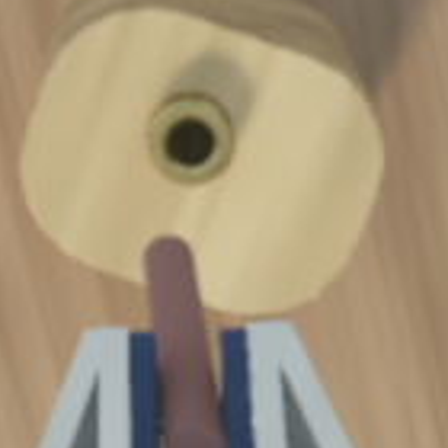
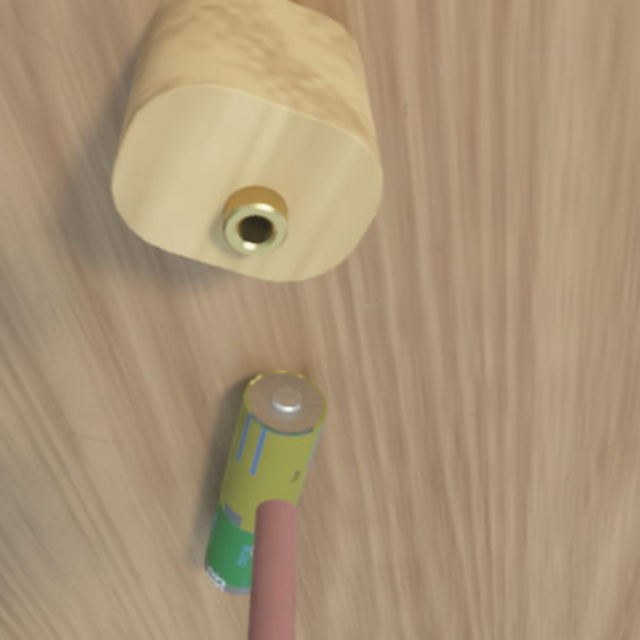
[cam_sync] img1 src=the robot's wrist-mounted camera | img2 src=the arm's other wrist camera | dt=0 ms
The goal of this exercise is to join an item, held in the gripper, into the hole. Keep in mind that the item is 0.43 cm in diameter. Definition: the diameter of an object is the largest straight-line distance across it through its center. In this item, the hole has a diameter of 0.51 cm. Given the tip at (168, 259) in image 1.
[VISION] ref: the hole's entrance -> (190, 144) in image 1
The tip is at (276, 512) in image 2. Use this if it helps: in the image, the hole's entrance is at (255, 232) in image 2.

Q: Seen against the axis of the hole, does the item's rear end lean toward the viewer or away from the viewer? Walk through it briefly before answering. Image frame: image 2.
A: Tip at (276, 512)
10 mm back along its center line: (273, 601)
If it were straight, that would be at (277, 606)
The difference has a component of 4.6 px toward the viewer
At about 5.57 px/mm, that's 4.6 / 5.57 = 0.8 mm
Its rear end leans asin(0.8 / 10) = 5° that way, so its tip points away from the viewer
So: toward
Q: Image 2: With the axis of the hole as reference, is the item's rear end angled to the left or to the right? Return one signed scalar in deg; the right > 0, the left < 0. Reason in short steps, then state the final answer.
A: Tip at (276, 512)
10 mm back along its center line: (273, 601)
If it were straight, that would be at (277, 606)
The difference has a component of 4.9 px to the left
At about 10.87 px/mm, that's 4.9 / 10.87 = 0.5 mm
Its rear end leans asin(0.5 / 10) = 3° that way, so its tip points to the right
So: -3
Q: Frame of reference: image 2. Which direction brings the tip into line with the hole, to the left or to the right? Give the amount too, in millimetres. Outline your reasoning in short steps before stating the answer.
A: Tip at (276, 512), hole at (255, 232)
Gap along the axis ≈ 44.0 mm
Pushed straight in, it lands at (273, 239)
Its miss has a component of 17.7 px to the right
Scale that way ≈ 7.24 px/mm
Offset = 17.7 / 7.24 = 2.4 mm
So: left, 2.4 mm
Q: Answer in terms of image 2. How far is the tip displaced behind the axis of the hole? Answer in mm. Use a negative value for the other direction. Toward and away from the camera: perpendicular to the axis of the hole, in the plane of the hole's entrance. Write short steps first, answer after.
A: Image 2: tip at (276, 512), hole at (255, 232)
Image 1: tip at (168, 259), hole at (190, 144)
Let g be the gap along the axis, d the offset away from image 2's camera, and s the offset to the right in image 2
s ≈ 2.4 mm
In image 2 it looks 28.2 mm out along the axis: 0.62 g + 0.79 d - 0.01 s = 28.2
In image 1 it looks 9.2 mm out along the axis: 0.24 g - 0.97 d - 0.02 s = 9.2
Solving: g = 43.8 mm, d = 1.3 mm
So: 1.3
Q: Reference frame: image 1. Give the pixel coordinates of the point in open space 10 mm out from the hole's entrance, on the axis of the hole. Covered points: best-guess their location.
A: (192, 169)
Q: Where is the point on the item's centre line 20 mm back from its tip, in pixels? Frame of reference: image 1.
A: (182, 359)
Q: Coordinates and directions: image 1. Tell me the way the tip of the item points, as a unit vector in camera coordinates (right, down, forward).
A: [-0.04, -0.40, 0.92]
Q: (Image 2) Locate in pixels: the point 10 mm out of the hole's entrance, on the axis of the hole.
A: (254, 280)
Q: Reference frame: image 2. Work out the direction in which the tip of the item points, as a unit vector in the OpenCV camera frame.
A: [0.05, -0.59, 0.81]
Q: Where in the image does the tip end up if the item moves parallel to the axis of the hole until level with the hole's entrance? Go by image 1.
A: (166, 133)
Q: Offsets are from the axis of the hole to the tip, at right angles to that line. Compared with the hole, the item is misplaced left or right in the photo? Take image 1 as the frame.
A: Left
